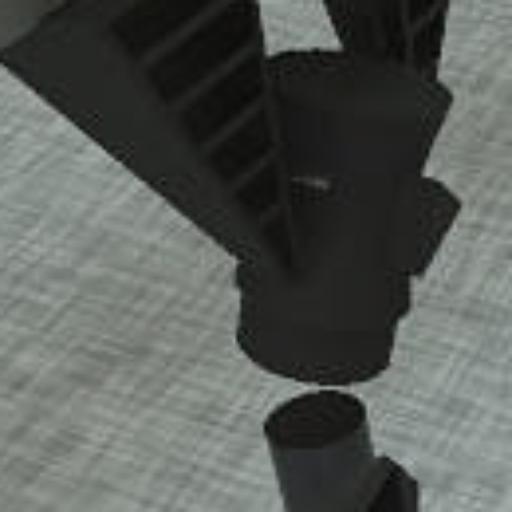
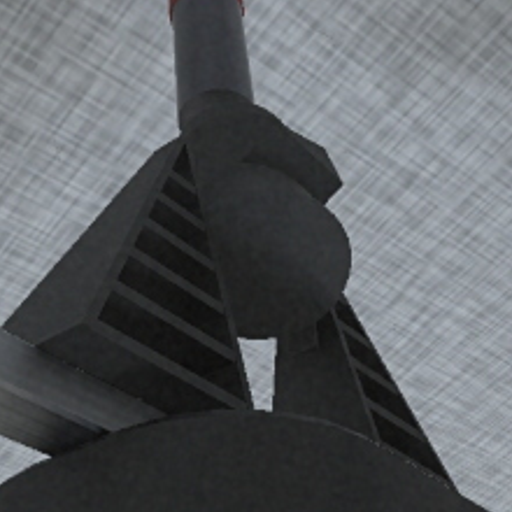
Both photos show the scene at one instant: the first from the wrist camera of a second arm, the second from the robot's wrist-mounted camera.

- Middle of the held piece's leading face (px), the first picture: [313, 348]
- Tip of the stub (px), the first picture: [314, 419]
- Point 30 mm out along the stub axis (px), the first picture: [271, 239]
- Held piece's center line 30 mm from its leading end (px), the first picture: [346, 147]
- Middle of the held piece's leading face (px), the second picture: [233, 158]
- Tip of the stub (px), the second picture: [217, 119]
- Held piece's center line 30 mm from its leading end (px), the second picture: [255, 237]
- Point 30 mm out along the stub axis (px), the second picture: [228, 236]
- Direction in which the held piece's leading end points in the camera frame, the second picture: [-0.02, -0.43, 0.90]
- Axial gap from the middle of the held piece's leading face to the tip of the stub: 12.9 mm
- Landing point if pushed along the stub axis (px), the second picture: [227, 112]
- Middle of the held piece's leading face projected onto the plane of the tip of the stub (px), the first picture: [330, 422]
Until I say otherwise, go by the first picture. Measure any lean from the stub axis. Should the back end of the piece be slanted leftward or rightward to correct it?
It should be slanted leftward.
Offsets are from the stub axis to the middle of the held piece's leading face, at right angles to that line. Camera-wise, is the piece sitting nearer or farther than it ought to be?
nearer
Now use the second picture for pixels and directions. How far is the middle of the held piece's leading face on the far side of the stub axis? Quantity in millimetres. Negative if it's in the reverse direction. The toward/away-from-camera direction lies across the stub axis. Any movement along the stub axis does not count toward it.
-1.7
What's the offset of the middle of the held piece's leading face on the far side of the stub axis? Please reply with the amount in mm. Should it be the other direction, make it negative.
-1.7
